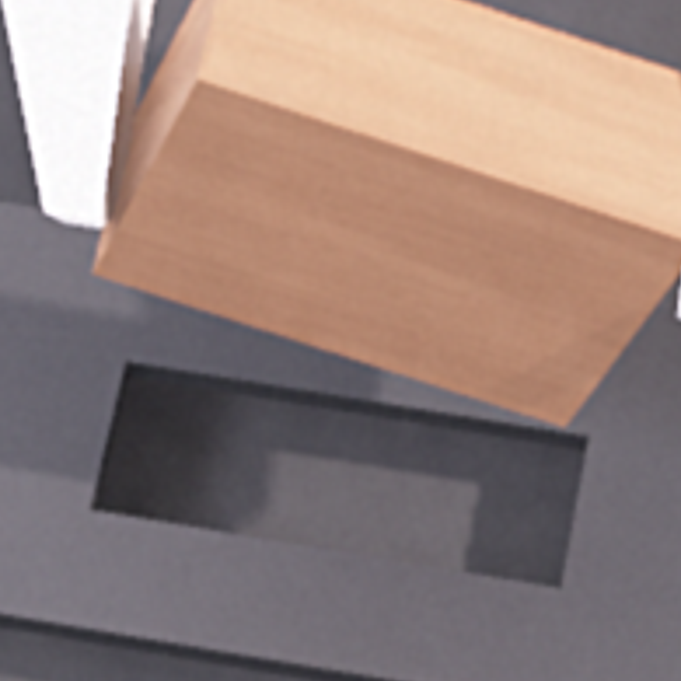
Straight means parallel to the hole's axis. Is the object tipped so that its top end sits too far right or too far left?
right
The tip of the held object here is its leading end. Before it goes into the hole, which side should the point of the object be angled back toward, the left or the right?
It should be angled back toward the right.
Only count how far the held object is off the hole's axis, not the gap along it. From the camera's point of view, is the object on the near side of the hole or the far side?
The far side.
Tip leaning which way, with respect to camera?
Away from the camera.
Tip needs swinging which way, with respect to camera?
Toward the camera.
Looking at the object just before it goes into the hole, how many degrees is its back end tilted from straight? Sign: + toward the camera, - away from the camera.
+2°
